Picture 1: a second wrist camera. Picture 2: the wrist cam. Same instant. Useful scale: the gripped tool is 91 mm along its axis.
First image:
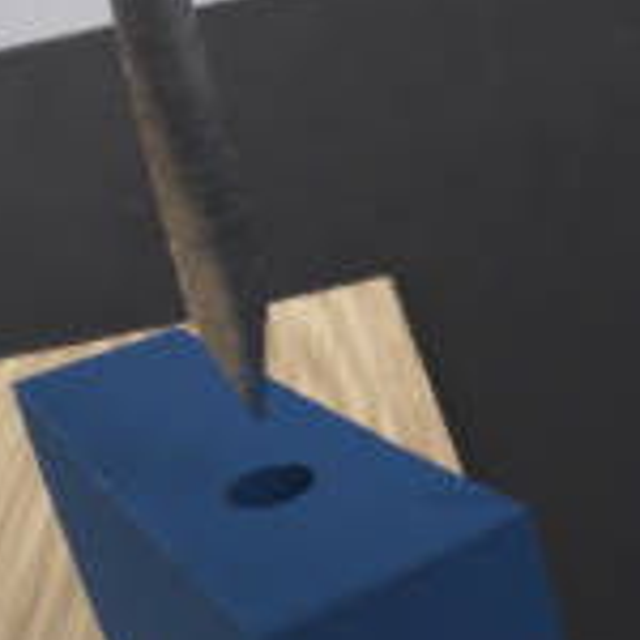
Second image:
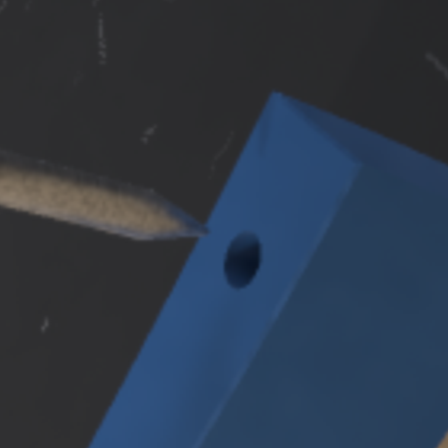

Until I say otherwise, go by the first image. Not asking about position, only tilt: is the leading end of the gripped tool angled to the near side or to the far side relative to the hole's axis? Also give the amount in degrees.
0°
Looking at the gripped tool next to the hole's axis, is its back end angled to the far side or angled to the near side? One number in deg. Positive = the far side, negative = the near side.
0
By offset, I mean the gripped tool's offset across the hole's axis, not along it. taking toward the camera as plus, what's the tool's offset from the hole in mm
+2 mm
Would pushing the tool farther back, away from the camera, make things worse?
No
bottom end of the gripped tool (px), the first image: (260, 418)
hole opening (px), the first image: (270, 485)
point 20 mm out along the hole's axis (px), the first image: (191, 215)
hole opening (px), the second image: (242, 259)
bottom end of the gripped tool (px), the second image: (207, 232)
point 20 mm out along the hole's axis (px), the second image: (85, 218)
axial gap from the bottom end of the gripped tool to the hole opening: 6 mm
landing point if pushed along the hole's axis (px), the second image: (249, 244)
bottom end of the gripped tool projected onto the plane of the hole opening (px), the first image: (284, 493)
